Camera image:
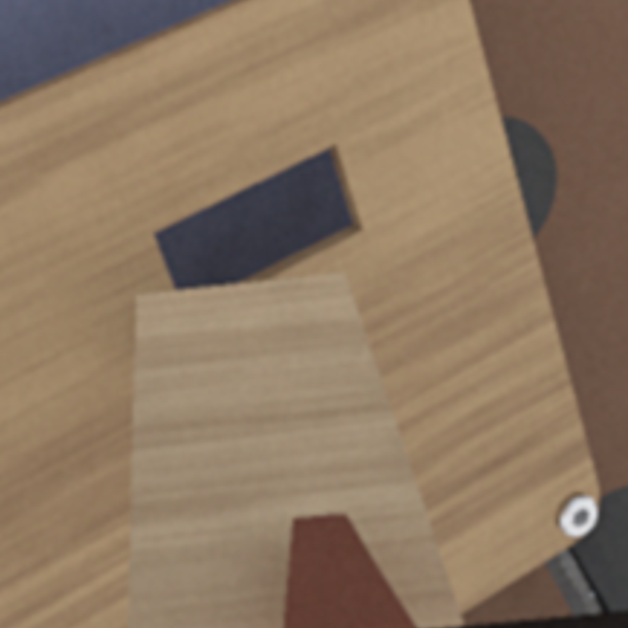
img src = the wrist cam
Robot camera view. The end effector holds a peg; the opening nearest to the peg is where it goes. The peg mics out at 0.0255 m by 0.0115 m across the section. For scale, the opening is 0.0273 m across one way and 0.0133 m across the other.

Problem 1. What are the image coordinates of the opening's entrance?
(261, 231)

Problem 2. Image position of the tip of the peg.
(244, 322)

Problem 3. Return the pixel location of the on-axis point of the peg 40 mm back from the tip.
(273, 516)

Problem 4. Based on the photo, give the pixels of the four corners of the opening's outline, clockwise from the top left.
(152, 232), (335, 143), (363, 230), (186, 320)

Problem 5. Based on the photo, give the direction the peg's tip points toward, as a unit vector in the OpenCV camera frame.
[-0.07, -0.30, 0.95]

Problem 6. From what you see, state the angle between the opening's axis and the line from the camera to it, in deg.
30 degrees

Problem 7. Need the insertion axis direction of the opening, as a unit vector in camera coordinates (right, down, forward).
[-0.39, -0.21, 0.90]

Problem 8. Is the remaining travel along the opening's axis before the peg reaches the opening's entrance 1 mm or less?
no

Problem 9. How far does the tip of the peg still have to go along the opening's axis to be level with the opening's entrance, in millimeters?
9.4 mm

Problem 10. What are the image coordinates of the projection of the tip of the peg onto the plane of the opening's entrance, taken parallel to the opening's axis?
(216, 296)

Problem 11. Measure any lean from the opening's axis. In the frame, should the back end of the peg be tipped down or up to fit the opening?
up

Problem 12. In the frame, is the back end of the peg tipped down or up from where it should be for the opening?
down

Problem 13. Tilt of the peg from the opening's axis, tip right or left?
right

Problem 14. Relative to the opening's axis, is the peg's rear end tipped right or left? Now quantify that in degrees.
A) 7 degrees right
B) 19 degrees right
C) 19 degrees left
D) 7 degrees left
C

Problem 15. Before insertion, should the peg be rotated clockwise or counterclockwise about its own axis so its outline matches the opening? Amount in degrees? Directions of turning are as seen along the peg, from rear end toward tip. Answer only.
counterclockwise, 13 degrees

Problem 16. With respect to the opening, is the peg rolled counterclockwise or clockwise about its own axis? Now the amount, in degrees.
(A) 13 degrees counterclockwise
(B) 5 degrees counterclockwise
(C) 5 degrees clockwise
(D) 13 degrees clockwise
D

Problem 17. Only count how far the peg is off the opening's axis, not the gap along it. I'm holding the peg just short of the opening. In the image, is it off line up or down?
down

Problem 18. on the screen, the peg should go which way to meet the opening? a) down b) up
b
